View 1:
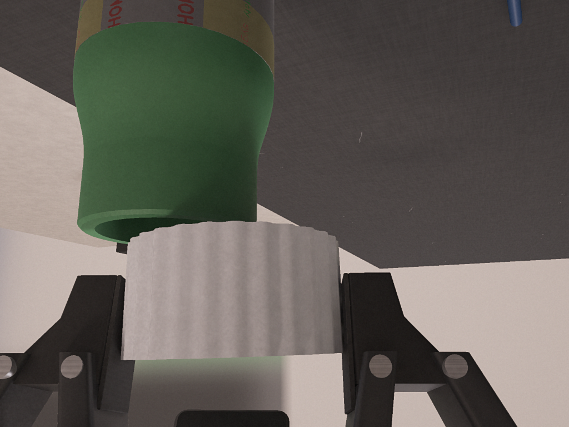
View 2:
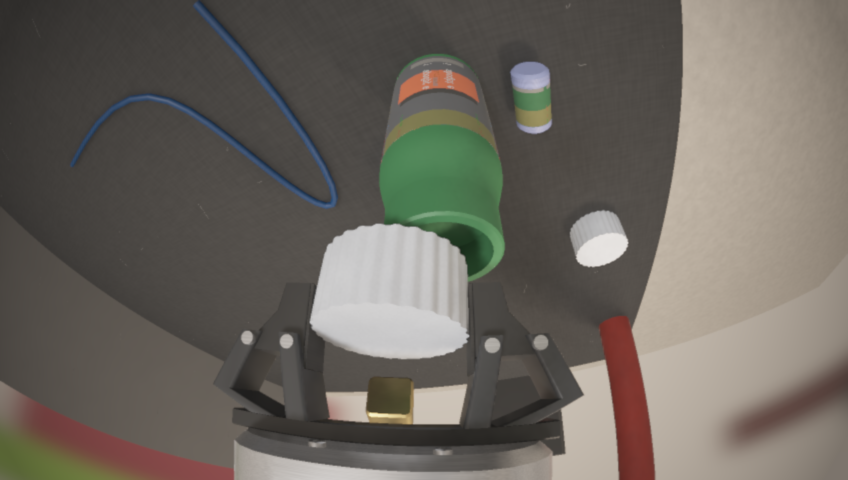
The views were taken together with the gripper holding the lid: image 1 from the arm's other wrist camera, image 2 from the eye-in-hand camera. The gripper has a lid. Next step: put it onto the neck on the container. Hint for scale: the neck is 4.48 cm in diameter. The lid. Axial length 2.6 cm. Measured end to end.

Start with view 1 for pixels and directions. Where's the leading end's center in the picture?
[235, 247]
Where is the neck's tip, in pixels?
[170, 233]
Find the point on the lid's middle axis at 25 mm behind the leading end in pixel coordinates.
[235, 350]
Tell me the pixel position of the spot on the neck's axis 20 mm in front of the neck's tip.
[166, 312]
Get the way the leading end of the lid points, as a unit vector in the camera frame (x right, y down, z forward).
[-0.03, -0.96, 0.27]
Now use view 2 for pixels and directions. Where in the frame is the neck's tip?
[443, 255]
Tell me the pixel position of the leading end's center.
[395, 268]
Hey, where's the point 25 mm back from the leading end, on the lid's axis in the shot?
[389, 333]
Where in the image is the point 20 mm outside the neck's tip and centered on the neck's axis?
[444, 304]
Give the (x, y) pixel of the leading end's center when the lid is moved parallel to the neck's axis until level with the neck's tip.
[395, 259]
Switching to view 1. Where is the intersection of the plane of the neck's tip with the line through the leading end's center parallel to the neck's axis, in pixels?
[235, 231]
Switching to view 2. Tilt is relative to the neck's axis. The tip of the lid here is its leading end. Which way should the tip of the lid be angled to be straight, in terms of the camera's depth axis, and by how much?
Away from the camera, 2°
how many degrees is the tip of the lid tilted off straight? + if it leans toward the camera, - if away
+2°
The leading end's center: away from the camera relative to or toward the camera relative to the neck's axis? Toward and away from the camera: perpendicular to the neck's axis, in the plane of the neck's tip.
away
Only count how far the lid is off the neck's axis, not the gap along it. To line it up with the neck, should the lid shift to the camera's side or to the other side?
the camera's side
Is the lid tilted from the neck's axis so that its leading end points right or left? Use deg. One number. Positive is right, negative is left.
1
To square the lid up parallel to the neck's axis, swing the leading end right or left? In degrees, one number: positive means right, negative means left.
-1
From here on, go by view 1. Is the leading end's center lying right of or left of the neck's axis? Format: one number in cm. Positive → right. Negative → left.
1.7
